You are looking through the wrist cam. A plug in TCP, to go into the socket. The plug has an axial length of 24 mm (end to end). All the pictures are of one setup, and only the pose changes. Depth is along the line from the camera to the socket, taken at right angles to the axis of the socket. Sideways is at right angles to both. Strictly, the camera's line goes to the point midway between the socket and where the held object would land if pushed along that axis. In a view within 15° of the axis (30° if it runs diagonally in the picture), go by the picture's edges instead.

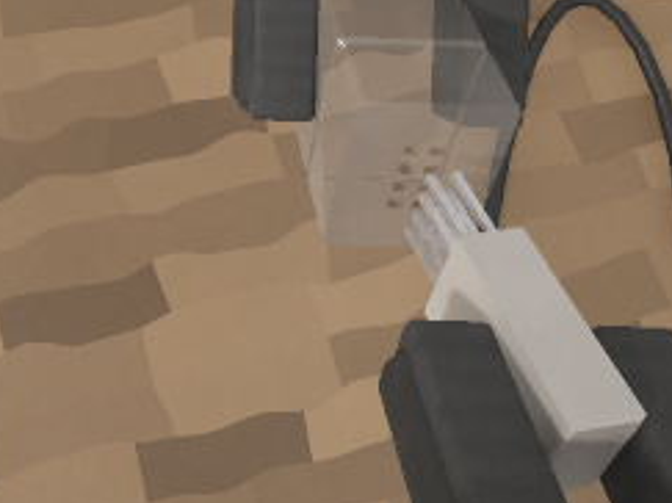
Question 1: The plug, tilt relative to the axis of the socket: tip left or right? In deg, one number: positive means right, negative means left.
-9
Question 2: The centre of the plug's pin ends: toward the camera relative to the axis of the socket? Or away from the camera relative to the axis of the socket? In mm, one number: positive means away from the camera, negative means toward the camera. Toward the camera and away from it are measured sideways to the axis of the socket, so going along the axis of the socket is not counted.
-1
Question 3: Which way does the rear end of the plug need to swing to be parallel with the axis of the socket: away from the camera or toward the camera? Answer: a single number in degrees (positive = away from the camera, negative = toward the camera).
-7
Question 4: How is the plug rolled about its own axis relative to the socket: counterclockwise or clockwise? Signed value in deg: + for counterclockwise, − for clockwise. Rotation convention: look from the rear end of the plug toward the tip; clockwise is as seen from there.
0
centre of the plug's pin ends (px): (431, 202)

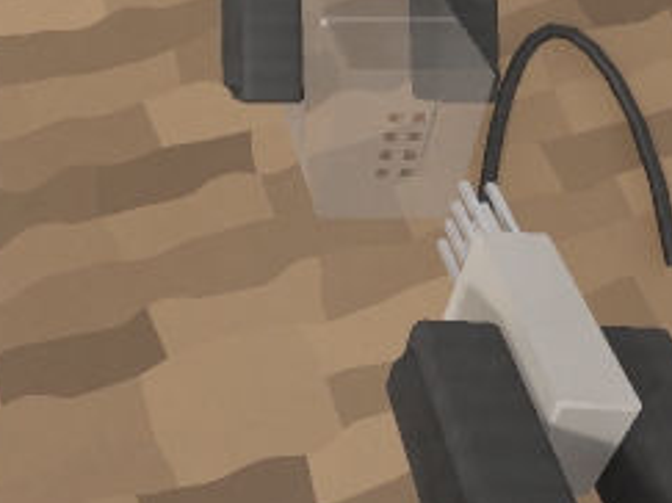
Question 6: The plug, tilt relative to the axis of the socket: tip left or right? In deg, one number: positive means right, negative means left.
2
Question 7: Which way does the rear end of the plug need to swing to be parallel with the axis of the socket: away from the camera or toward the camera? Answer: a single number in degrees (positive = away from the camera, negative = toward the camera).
1
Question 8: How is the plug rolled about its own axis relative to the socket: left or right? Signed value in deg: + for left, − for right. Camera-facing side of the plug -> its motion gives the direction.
-4
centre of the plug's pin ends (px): (465, 214)

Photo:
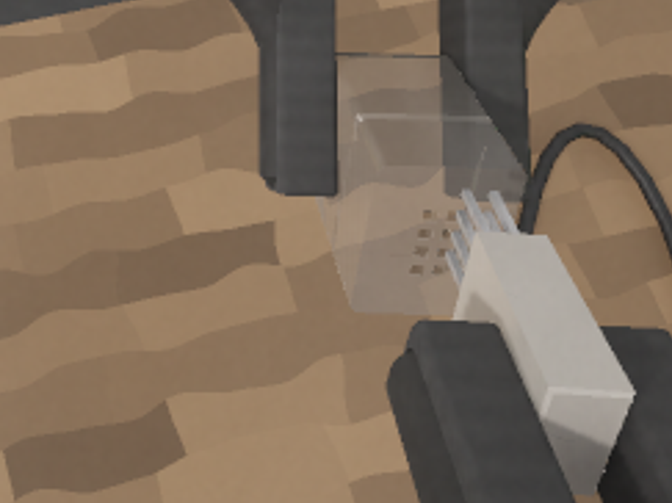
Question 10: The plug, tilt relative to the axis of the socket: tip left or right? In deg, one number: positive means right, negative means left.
2
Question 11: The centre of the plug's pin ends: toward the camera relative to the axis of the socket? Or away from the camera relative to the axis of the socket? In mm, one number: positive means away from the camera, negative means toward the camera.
-8
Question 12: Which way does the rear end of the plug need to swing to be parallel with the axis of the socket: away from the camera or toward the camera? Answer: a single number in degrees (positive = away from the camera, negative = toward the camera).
1
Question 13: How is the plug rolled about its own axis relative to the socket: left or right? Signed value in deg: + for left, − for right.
0
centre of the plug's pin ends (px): (470, 224)
